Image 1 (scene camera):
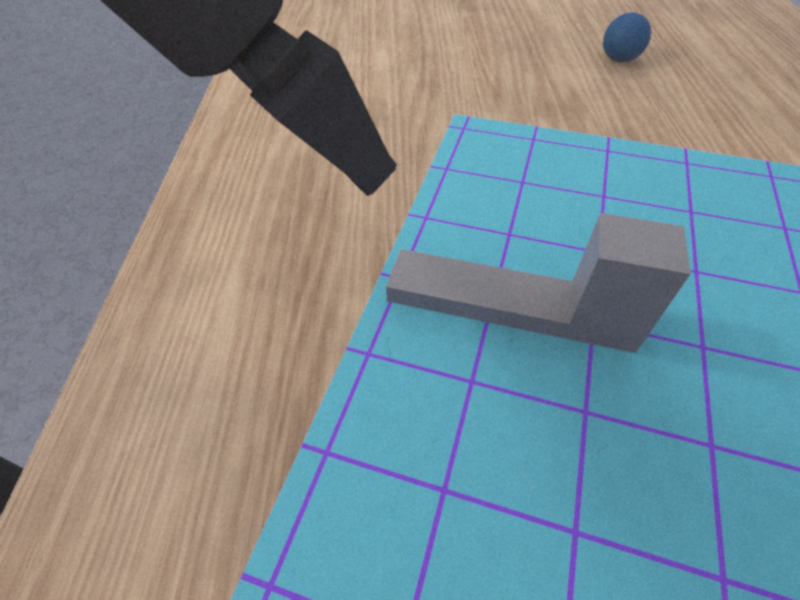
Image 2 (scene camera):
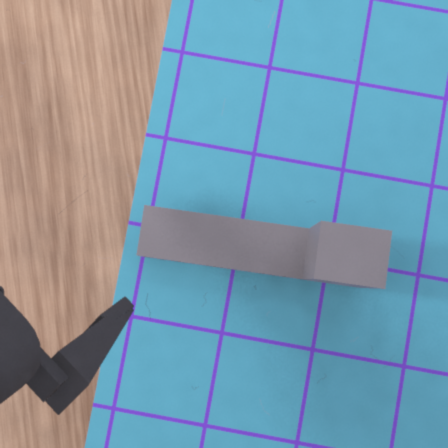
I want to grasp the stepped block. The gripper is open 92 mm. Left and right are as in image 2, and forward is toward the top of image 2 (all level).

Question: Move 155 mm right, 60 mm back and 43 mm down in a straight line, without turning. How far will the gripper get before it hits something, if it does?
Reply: All the way
